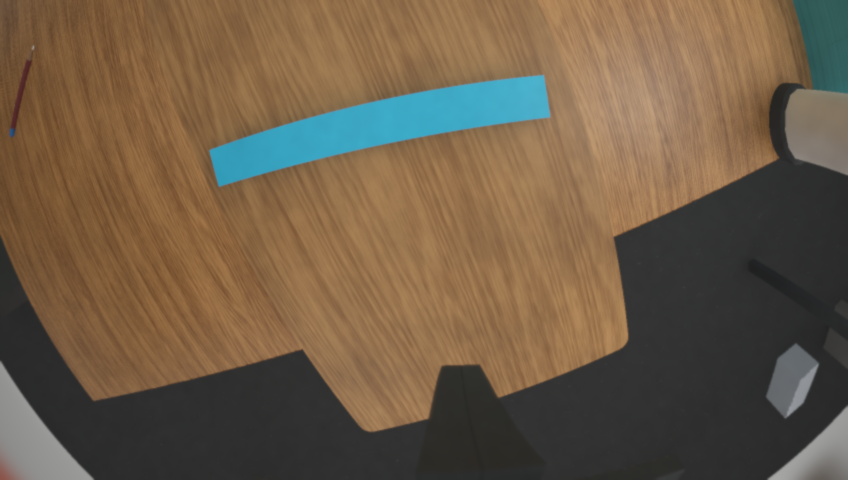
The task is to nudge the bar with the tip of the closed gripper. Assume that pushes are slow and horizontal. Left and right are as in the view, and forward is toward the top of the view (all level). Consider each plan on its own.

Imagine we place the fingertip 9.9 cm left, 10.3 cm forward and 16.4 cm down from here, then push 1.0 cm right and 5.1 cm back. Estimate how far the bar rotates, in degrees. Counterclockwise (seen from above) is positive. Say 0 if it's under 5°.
15

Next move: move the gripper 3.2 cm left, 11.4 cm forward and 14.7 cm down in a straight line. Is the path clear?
Yes

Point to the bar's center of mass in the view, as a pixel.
[368, 125]

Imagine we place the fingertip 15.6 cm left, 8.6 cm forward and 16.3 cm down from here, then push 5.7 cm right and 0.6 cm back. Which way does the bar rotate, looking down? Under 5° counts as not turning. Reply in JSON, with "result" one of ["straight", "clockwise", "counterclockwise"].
{"result": "straight"}

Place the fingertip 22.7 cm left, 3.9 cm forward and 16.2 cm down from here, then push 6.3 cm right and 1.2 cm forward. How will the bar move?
It slides along with almost no turn.

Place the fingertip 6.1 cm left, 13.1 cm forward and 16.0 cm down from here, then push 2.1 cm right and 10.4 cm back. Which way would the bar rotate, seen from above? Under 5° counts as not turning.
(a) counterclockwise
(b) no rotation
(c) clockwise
c
